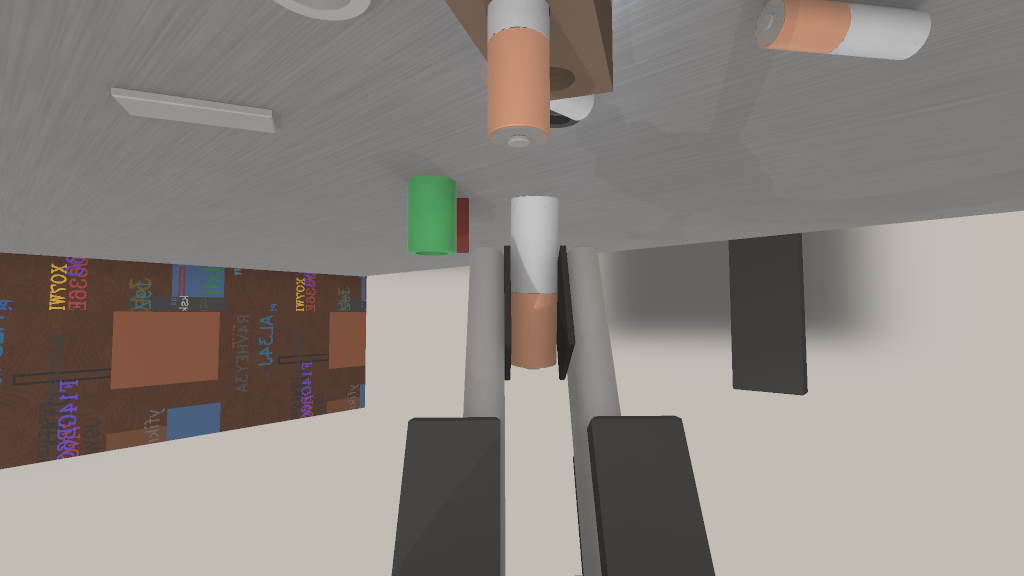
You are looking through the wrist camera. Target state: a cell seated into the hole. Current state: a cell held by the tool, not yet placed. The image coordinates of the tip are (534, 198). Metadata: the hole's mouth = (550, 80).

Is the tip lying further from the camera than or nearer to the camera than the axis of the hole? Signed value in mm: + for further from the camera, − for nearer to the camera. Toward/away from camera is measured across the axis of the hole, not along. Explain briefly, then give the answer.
Tip at (534, 198), hole at (550, 80)
Gap along the axis ≈ 35.1 mm
Pushed straight in, it lands at (534, 84)
Its miss has a component of 3.6 px further from the camera
Scale that way ≈ 1.62 px/mm
Offset = 3.6 / 1.62 = 2.2 mm
So: 2.2

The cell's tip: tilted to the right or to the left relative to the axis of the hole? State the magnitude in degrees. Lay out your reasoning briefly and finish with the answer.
Tip at (534, 198)
50 mm back along its center line: (532, 363)
If it were straight, that would be at (536, 366)
The difference has a component of 3.7 px to the left
At about 3.35 px/mm, that's 3.7 / 3.35 = 1.1 mm
Its rear end leans asin(1.1 / 50) = 1° that way, so its tip points to the right
So: right, 1°

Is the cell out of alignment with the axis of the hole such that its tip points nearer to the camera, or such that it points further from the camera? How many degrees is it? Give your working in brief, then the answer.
If it were straight, the cell would be seen about 76° from end-on
It's seen about 82° from end-on
Its rear end leans 82 - 76 = 6° further from the camera, so its tip points nearer to the camera
So: nearer, 6°

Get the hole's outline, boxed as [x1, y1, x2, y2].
[525, 67, 575, 91]

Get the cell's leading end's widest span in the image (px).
48 px

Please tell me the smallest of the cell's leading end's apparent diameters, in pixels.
7 px

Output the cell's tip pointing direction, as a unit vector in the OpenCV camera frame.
[0.01, -1.00, -0.04]

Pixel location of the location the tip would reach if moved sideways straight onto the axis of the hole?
(551, 196)

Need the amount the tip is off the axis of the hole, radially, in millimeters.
5.3 mm
